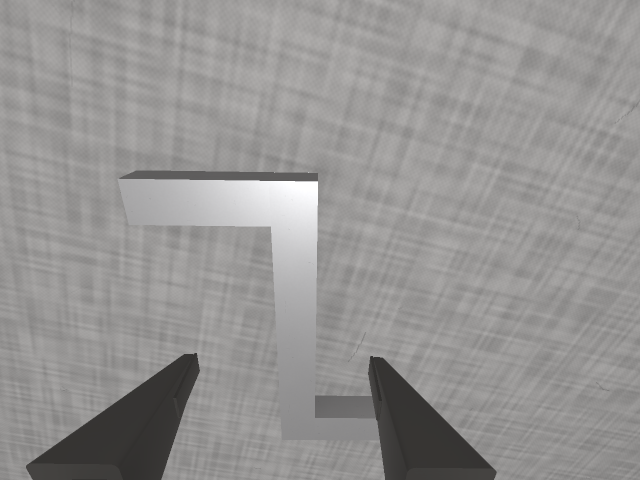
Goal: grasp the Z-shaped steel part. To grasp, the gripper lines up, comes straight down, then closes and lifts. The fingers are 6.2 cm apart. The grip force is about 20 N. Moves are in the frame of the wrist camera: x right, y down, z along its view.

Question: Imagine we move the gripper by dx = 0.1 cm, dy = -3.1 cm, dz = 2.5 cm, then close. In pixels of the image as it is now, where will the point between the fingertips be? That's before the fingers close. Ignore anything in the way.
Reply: (293, 272)

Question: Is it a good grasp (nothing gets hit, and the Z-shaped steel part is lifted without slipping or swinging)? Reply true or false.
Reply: true

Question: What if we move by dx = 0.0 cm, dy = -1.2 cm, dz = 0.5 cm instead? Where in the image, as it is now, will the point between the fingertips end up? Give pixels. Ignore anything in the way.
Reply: (285, 327)

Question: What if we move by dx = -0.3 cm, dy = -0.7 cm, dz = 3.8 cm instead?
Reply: (286, 318)

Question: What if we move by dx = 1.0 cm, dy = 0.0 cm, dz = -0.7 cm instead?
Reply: (312, 371)
